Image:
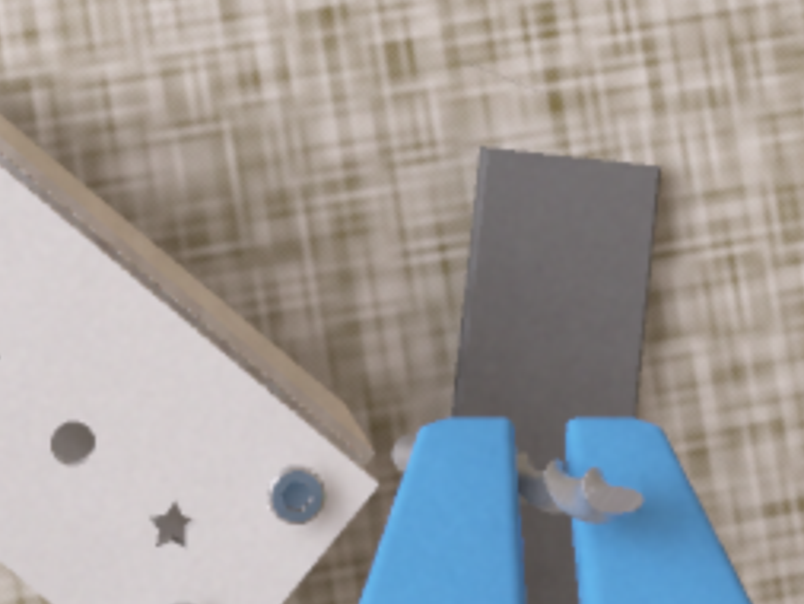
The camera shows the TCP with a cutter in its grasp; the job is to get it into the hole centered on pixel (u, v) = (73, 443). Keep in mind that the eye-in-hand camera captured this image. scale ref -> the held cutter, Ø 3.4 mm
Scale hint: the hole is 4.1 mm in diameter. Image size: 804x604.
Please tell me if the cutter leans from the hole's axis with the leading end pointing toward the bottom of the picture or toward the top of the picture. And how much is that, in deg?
Down, 6.4 degrees
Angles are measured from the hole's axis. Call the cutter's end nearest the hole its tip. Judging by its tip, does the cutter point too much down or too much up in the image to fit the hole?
down
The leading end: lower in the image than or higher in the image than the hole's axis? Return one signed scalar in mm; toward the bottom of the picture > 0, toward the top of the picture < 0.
-2
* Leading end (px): (411,453)
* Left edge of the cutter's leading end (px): (391,454)
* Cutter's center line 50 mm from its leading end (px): (580,491)
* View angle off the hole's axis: 9.0 degrees
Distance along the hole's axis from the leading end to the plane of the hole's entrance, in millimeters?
Unclear when looking along the axis: probably 6 to 28 mm. A side view would settle it.
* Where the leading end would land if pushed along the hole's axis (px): (387,420)
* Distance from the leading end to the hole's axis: 29 mm
